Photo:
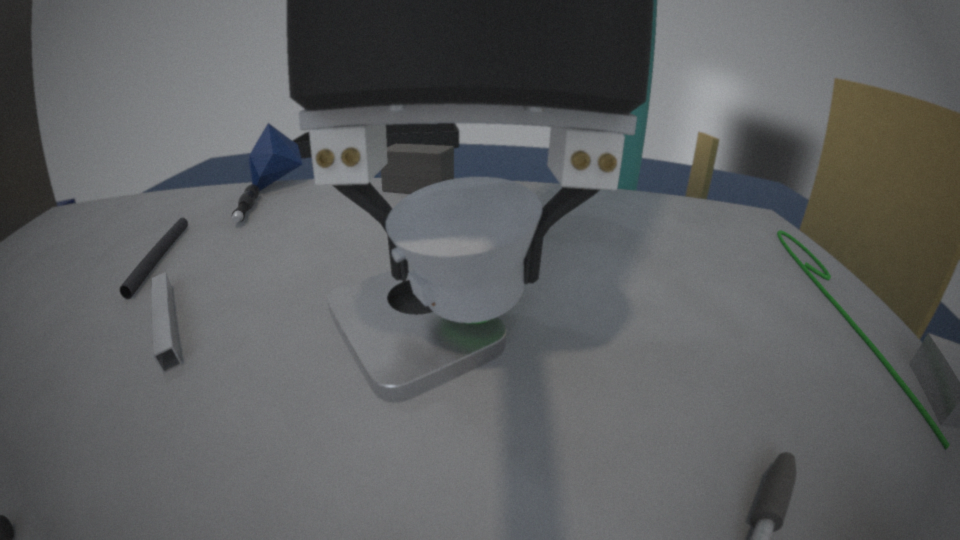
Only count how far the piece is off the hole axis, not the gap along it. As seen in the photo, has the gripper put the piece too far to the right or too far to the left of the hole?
It has put it too far to the right.
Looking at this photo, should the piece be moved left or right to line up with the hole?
It should be moved left.
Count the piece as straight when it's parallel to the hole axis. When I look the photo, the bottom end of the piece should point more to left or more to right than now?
left
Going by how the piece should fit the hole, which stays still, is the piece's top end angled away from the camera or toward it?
The top end is angled 7 degrees toward the camera.
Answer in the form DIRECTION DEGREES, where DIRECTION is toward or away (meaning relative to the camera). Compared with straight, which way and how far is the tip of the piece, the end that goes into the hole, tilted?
away 7
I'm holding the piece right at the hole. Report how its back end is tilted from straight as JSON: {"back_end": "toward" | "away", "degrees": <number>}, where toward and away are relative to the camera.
{"back_end": "toward", "degrees": 7}
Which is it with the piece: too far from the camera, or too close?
Too close to the camera, 11.5 mm.
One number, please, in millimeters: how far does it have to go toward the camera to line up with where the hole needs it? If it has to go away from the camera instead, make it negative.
-11.5 mm
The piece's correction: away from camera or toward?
Away from the camera.
